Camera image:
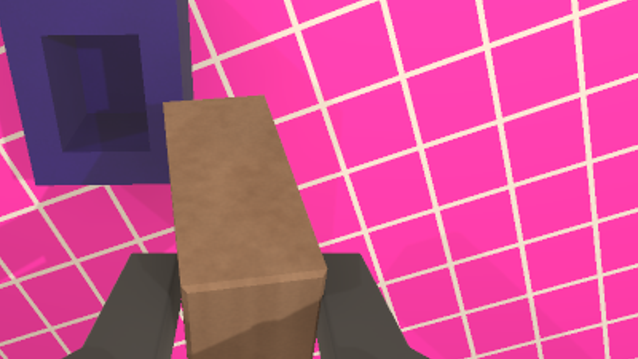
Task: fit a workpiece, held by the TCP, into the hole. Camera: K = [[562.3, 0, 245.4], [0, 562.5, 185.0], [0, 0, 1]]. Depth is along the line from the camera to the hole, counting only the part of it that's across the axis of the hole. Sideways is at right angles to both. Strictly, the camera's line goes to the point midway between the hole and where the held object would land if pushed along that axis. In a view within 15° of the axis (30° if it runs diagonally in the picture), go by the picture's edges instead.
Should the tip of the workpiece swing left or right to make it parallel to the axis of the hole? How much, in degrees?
right, 12°
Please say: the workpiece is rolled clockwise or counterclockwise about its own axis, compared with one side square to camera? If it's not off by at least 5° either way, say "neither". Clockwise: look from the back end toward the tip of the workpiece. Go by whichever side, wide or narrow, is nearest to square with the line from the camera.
clockwise
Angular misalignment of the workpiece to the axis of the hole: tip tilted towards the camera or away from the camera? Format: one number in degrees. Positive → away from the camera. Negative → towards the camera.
-7
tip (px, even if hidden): x=215, y=150
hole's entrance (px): x=98, y=96
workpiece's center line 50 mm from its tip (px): x=248, y=312
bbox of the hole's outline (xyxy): [40, 34, 150, 152]
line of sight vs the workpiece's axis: 37°
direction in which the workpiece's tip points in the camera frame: [-0.16, -0.64, 0.75]
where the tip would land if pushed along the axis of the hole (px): x=217, y=130
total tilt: 14°
